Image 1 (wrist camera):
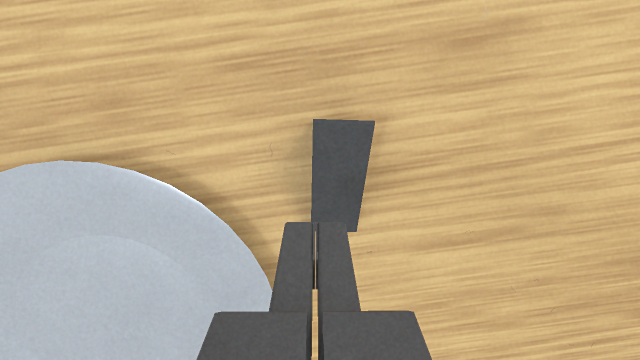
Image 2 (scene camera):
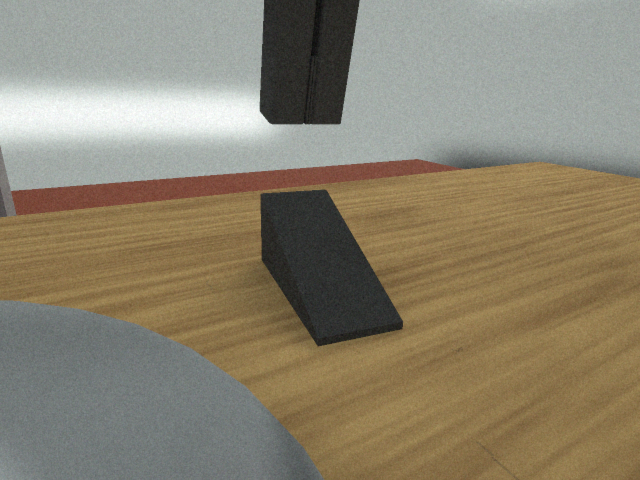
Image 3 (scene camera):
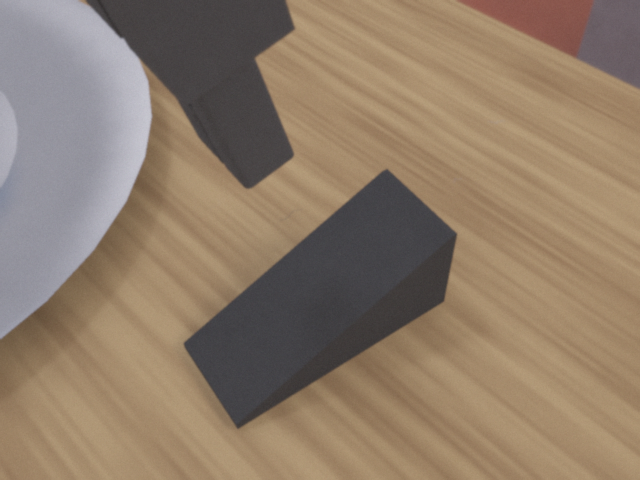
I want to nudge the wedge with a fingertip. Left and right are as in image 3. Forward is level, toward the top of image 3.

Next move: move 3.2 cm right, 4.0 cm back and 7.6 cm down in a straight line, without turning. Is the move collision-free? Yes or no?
No
